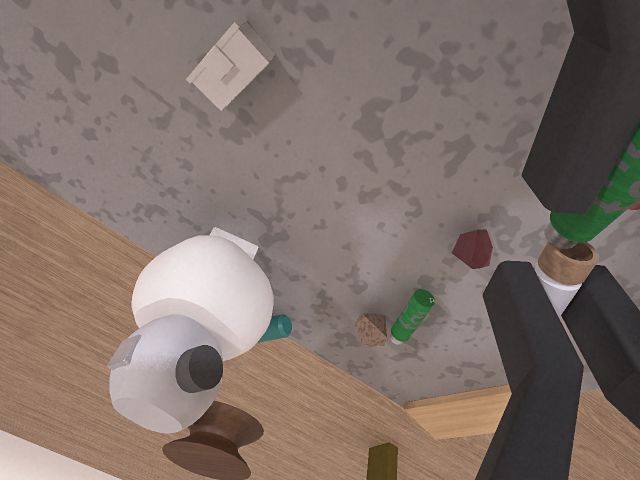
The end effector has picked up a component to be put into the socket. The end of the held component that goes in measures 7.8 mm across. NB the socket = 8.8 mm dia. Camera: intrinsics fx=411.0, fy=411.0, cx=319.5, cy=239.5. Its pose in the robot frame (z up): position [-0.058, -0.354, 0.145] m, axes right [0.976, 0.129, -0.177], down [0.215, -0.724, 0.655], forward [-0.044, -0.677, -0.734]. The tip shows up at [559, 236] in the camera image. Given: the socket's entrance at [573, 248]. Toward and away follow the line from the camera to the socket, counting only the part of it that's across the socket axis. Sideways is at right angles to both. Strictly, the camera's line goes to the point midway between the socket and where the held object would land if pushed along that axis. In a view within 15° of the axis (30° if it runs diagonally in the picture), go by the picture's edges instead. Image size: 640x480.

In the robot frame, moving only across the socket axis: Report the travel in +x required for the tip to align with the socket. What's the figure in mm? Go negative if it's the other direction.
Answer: +3

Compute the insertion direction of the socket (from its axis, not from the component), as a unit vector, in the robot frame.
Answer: [0.07, -1.00, 0.04]

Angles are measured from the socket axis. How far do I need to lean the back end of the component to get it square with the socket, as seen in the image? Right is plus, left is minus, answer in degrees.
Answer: -11.1°

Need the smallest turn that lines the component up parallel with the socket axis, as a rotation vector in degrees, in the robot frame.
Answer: [-18, -1, 2]

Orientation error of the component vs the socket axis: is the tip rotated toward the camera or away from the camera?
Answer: Away

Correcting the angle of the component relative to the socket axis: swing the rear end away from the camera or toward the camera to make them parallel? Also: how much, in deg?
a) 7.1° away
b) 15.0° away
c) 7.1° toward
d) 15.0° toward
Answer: b

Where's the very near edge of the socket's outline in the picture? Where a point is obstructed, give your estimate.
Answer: [568, 257]

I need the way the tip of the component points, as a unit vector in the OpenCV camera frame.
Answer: [-0.05, 0.52, 0.85]

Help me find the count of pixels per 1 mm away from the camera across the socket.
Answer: 2.2

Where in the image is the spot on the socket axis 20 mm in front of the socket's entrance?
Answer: [617, 178]

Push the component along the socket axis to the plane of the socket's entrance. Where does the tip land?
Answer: [556, 241]

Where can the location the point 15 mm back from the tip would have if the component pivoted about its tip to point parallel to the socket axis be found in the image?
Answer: [589, 184]

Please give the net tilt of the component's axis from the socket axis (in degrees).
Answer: 18.6
